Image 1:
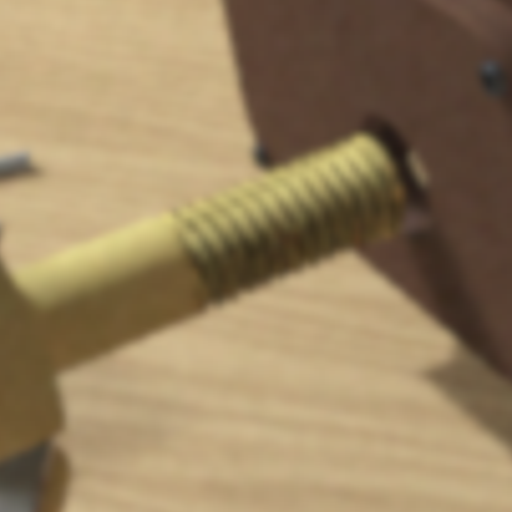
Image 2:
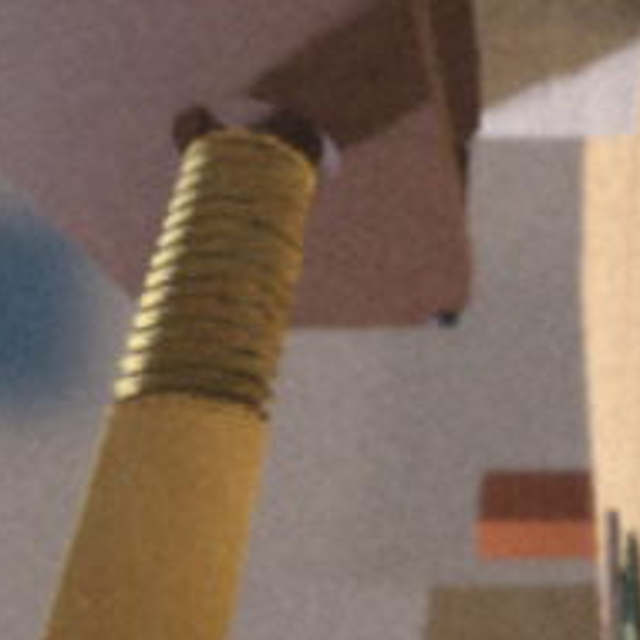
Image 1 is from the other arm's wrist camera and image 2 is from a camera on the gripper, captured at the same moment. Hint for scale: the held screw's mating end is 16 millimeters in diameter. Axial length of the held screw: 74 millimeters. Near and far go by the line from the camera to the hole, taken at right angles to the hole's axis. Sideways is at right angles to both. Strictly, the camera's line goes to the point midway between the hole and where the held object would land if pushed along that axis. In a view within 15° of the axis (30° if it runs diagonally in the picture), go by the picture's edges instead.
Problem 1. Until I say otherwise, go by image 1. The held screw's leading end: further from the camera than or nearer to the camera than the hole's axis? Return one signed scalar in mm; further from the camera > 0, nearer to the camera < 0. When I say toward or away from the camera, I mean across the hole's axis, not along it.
0
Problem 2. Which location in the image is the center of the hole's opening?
(395, 177)
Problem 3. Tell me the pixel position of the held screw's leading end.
(380, 184)
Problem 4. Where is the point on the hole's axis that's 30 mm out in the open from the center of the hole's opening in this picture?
(216, 249)
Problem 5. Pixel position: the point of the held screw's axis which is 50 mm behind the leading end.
(69, 310)
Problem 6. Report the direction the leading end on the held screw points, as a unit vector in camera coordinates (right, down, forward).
[0.79, -0.37, 0.48]
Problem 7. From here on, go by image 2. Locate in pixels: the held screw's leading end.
(253, 166)
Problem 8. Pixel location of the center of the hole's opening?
(257, 150)
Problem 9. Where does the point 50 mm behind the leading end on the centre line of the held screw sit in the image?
(149, 587)
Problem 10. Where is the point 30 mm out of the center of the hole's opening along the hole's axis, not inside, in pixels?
(205, 366)
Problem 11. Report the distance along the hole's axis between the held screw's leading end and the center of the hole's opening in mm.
3 mm
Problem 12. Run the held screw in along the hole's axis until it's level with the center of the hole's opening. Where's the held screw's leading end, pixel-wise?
(257, 149)
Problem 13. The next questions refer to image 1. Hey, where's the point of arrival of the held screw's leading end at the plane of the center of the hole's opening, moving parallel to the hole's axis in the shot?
(396, 177)
